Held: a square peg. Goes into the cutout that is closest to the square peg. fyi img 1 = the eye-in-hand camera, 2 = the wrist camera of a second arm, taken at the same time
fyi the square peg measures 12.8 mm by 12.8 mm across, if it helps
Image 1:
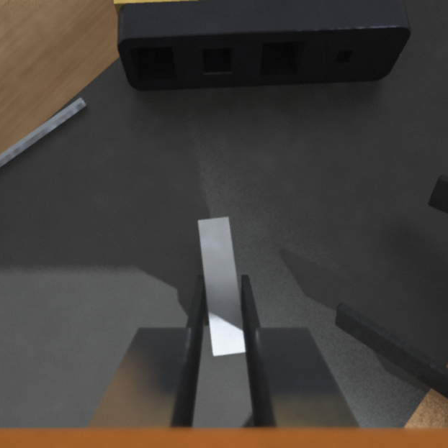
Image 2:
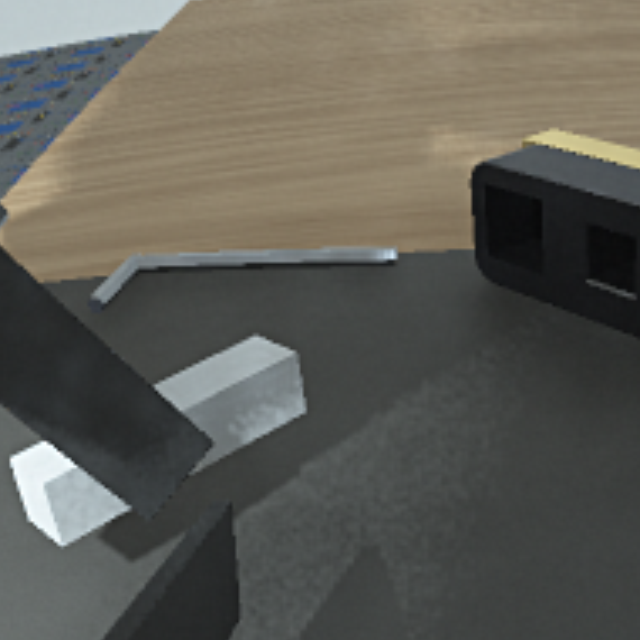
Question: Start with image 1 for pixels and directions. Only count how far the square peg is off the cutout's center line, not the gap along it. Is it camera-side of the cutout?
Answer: Yes.

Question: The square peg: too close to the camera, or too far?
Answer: Too close

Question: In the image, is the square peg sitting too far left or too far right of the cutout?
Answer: Left

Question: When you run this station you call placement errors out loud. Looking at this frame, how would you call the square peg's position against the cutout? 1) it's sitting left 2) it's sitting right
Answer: 1

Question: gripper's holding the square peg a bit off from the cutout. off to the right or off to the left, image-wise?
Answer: to the left

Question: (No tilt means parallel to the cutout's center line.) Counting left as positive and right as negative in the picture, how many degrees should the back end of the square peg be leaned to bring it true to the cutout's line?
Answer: 4°

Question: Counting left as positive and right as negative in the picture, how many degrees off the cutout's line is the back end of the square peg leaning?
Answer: -4°

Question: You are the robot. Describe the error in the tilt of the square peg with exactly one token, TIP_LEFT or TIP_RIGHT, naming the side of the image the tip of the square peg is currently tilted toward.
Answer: TIP_LEFT
